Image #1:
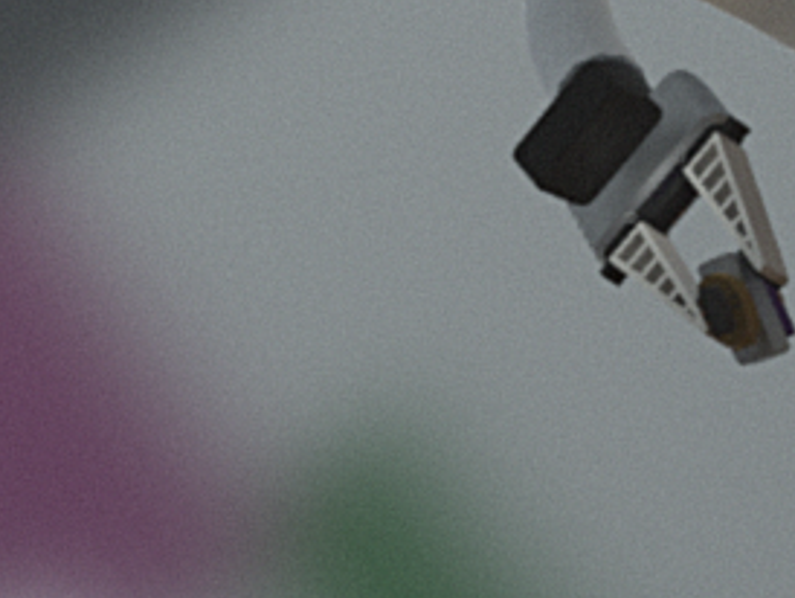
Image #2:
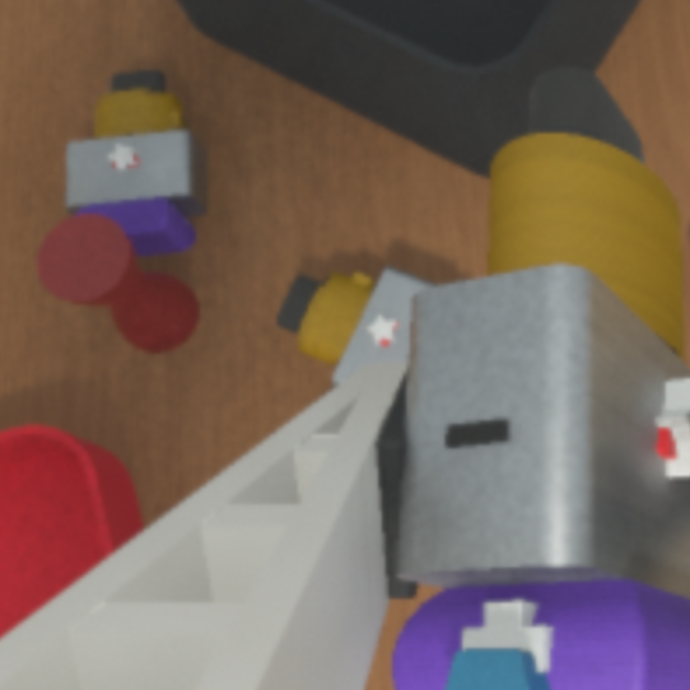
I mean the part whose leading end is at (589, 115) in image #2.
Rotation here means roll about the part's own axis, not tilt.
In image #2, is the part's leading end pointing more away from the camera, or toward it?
away

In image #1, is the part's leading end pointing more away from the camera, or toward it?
toward

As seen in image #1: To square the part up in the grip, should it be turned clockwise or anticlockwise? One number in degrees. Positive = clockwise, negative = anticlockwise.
-24

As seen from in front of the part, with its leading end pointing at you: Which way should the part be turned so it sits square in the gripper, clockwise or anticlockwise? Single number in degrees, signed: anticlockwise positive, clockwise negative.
24
